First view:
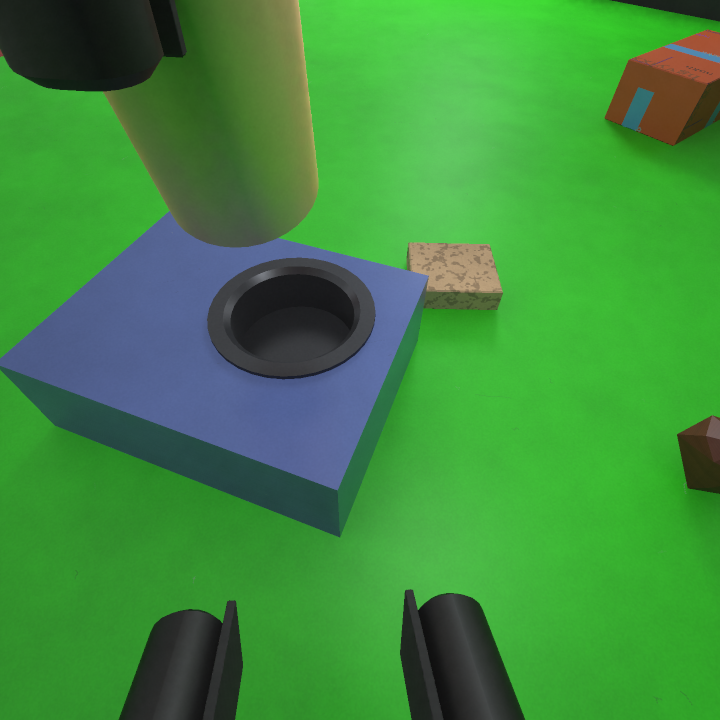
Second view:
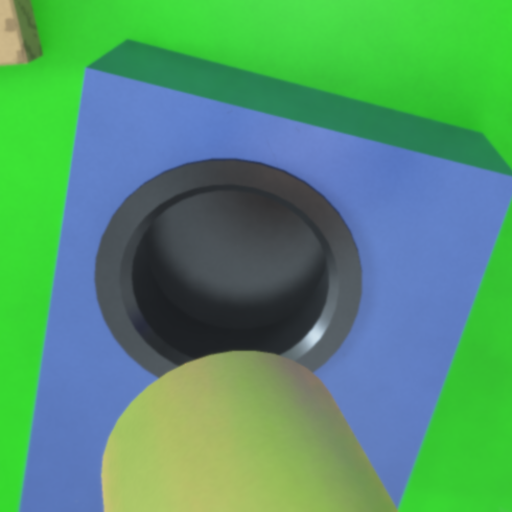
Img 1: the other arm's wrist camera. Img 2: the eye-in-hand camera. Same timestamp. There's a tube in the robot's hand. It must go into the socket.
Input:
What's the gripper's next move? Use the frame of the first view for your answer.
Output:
Swing the tube's tail end 4 deg to the right and 16 deg away from the viewer, pivoting on its tip. Move the tube 8 mm to the right. Then slide it straight in.
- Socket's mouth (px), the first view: (292, 310)
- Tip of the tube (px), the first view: (243, 185)
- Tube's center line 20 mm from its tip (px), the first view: (220, 114)
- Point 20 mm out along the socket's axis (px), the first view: (285, 262)
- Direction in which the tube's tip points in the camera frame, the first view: [0.00, 0.39, 0.92]
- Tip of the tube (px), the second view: (227, 456)
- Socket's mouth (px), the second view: (230, 286)
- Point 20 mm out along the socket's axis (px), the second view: (220, 334)
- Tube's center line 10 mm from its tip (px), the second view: (240, 497)
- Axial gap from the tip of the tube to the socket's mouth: 46 mm
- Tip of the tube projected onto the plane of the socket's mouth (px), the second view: (248, 315)
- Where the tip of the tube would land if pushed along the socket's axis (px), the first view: (269, 315)
